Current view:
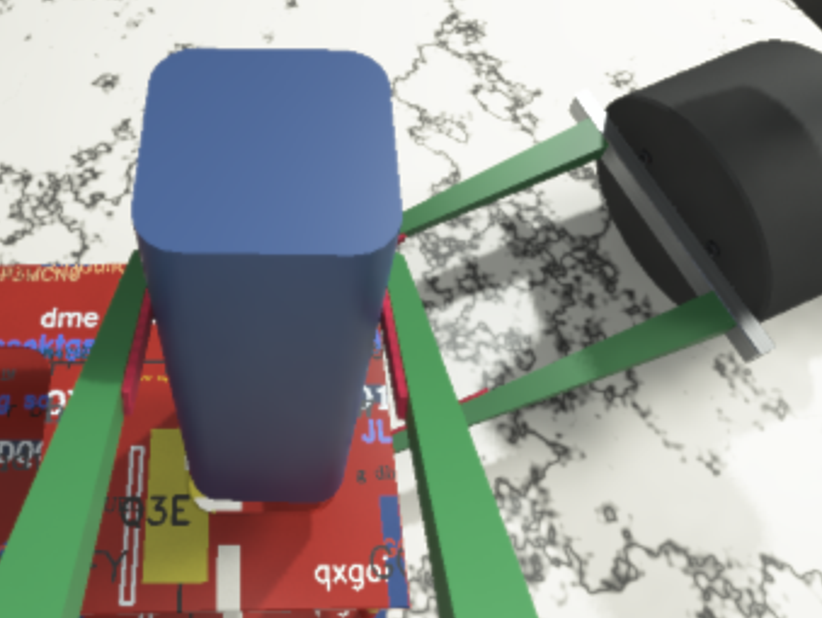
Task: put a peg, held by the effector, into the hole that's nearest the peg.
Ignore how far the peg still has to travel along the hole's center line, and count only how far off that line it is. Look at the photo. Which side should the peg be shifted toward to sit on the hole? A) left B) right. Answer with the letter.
A
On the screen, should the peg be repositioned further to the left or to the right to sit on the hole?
It should be repositioned further to the left.
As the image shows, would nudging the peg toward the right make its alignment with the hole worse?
Yes
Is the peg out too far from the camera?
No
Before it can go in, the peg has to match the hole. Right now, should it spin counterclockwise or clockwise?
counterclockwise
